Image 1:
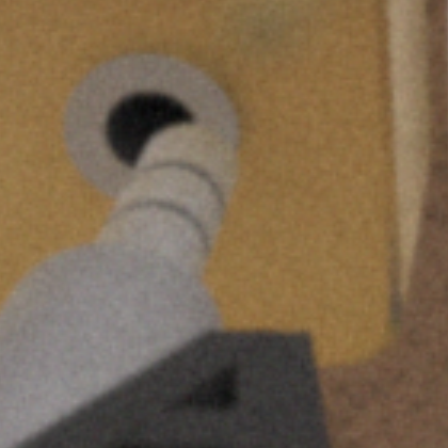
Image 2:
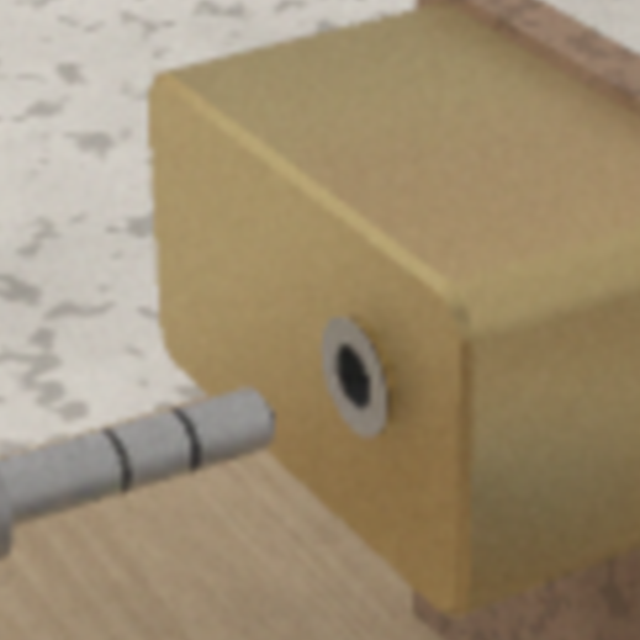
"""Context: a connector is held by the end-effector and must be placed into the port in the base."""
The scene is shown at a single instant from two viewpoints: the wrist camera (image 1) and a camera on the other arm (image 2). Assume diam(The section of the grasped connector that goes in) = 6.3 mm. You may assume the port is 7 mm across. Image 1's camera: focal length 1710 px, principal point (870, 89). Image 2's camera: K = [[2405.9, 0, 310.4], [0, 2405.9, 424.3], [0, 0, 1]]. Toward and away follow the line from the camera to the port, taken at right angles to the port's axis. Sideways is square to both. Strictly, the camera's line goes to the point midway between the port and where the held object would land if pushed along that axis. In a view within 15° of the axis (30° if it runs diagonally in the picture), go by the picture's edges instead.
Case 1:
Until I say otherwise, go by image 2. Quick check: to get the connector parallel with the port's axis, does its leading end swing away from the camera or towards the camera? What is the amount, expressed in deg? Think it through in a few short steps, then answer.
If it were straight, the connector would be seen about 66° from end-on
It's seen about 62° from end-on
Its tail end leans 66 - 62 = 4° towards the camera, so its leading end points away from the camera
=> Towards, 4 degrees
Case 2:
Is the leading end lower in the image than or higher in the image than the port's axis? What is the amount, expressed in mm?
Lower, 1.0 mm
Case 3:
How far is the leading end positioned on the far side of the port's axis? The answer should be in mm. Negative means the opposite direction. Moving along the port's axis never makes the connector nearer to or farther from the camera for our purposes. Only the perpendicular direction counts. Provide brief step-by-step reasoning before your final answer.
Image 2: leading end at (263, 416), port at (353, 376)
Image 1: leading end at (192, 163), port at (151, 132)
Let g be the gap along the axis, d the offset away from image 2's camera, and s the offset downward in image 2
s ≈ 1.0 mm
In image 2 it looks 9.5 mm out along the axis: 0.9 g + 0.44 d = 9.5
In image 1 it looks 0.7 mm out along the axis: 0.41 g + 0.84 d + 0.36 s = 0.7
Solving: g = 13.6 mm, d = -6.2 mm
=> -6.2
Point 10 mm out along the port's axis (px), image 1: (122, 181)
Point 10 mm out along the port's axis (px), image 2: (268, 404)
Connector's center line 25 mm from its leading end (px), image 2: (34, 485)
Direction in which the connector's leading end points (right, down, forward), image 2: [0.84, -0.25, 0.49]
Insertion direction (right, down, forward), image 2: [0.86, -0.28, 0.42]
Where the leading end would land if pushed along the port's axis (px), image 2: (383, 378)
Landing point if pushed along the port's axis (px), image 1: (226, 97)
